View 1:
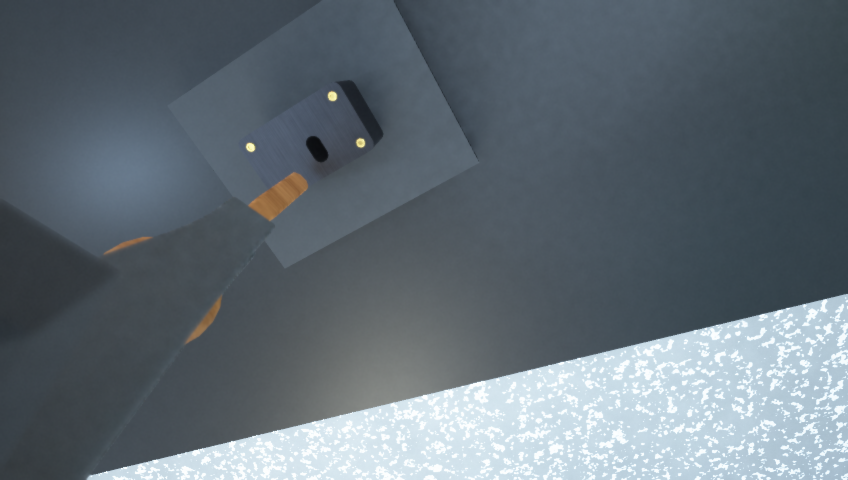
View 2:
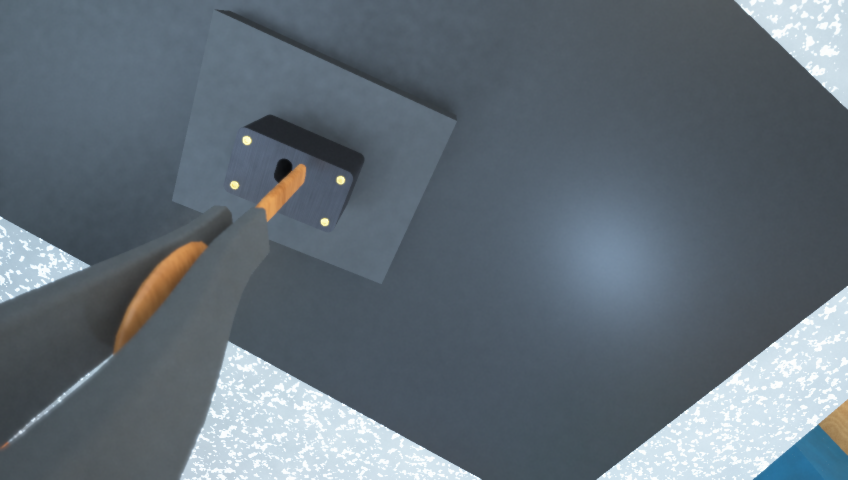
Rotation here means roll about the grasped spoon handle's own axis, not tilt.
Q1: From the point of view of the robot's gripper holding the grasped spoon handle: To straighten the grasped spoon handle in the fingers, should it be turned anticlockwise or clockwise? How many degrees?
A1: 11° anticlockwise
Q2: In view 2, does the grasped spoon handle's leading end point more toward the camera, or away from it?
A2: Away
